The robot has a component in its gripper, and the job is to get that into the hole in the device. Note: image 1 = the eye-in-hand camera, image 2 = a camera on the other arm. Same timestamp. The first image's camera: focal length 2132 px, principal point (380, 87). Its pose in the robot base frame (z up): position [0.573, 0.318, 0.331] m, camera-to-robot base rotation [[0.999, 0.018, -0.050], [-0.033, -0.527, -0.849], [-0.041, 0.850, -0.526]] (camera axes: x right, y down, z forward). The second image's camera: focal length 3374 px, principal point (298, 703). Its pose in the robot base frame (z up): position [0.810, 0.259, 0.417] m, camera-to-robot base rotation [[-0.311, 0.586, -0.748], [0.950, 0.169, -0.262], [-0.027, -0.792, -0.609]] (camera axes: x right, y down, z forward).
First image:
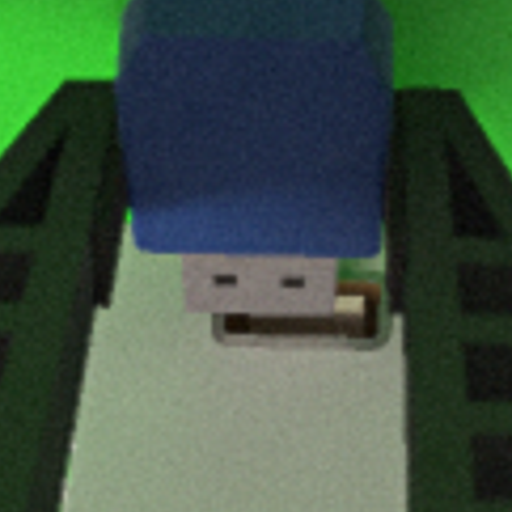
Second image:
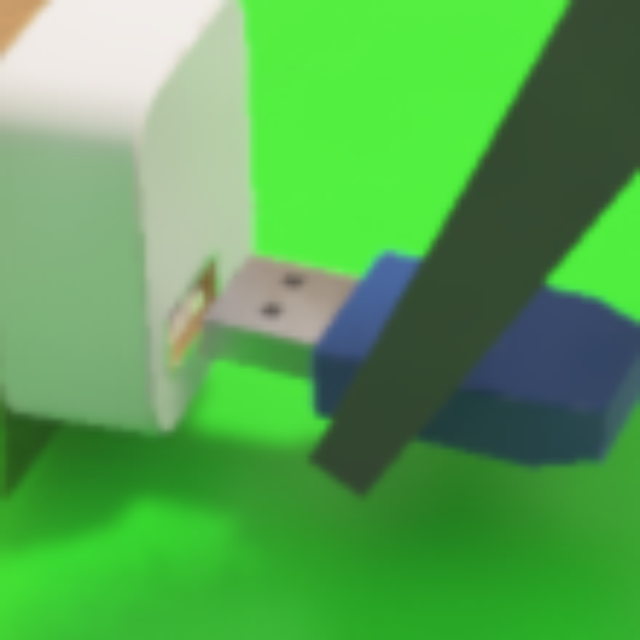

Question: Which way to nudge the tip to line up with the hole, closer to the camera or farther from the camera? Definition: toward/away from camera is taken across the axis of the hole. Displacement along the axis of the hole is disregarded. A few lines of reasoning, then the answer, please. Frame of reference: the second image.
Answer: The second image: tip at (226, 303), hole at (192, 314)
The first image: tip at (261, 291), hole at (302, 308)
Let g be the gap along the axis, d the offset away from the second image's camera, and s the offset downward in the second image
s ≈ -1.4 mm
In the second image it looks 2.9 mm out along the axis: 0.95 g + 0.31 d = 2.9
In the first image it looks -3.1 mm across the axis (right is positive): -0.72 d + 0.69 s = -3.1
Solving: g = 2.1 mm, d = 3.0 mm
So: Closer
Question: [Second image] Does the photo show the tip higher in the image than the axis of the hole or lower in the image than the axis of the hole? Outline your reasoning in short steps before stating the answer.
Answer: Tip at (226, 303), hole at (192, 314)
Gap along the axis ≈ 2.1 mm
Pushed straight in, it lands at (204, 300)
Its miss has a component of 14.8 px up in the image
Scale that way ≈ 10.85 px/mm
Offset = 14.8 / 10.85 = 1.4 mm
So: Higher
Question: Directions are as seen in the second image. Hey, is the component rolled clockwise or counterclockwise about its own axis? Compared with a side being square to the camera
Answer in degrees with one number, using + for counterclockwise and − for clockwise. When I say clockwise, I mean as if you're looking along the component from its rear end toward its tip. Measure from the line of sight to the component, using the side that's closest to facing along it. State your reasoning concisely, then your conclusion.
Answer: Across its tip, its midline runs from (225, 283) to (226, 324)
Square to the camera, that would run from (231, 280) to (220, 327)
So it's rolled about 36° counterclockwise
So: 36
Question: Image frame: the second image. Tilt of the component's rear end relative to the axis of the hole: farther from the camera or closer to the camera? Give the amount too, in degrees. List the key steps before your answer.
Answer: If it were straight, the component would be seen about 73° from end-on
It's seen about 71° from end-on
Its rear end leans 73 - 71 = 2° closer to the camera, so its tip points farther from the camera
So: Closer, 2°
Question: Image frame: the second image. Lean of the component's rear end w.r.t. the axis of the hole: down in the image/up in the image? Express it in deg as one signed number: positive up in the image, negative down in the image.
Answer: -4
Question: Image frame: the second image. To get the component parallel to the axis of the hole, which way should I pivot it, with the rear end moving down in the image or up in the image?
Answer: Up
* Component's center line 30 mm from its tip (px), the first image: (256, 81)
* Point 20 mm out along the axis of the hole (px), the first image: (285, 188)
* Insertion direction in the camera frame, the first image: [0.03, 0.53, 0.85]
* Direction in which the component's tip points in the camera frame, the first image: [-0.04, 0.56, 0.83]
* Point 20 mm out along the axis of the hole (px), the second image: (400, 344)
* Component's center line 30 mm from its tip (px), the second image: (531, 373)
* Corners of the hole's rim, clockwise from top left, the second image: (214, 257), (216, 303), (171, 371), (168, 324)
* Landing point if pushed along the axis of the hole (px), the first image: (263, 302)
